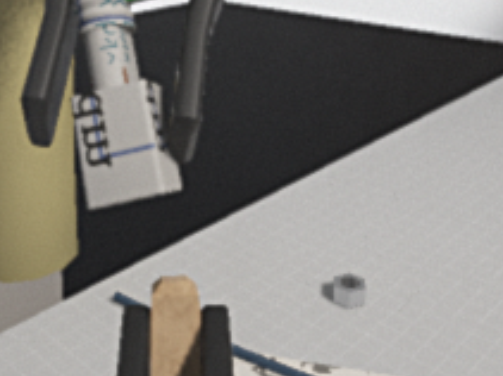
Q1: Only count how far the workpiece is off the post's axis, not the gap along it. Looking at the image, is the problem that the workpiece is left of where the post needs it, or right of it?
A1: It's left of it.
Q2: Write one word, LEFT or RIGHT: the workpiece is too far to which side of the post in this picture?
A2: LEFT
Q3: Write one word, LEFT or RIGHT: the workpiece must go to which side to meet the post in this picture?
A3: RIGHT
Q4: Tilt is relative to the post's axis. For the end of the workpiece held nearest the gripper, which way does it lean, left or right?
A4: left
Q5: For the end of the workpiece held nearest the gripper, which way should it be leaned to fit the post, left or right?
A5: right
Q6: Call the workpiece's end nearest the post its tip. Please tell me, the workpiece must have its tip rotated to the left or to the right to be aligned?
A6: To the left.
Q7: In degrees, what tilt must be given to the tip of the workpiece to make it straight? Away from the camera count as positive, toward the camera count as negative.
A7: +7°
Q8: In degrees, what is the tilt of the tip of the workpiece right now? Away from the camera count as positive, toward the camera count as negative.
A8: -7°
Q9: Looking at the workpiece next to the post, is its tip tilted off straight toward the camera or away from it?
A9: Its tip is tilted off toward the camera.
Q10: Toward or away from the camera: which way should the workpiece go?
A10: Away from the camera
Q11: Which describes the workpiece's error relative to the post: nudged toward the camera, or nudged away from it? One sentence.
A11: It's nudged toward the camera.
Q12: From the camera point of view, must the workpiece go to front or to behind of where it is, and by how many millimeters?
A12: To behind, 2.8 mm
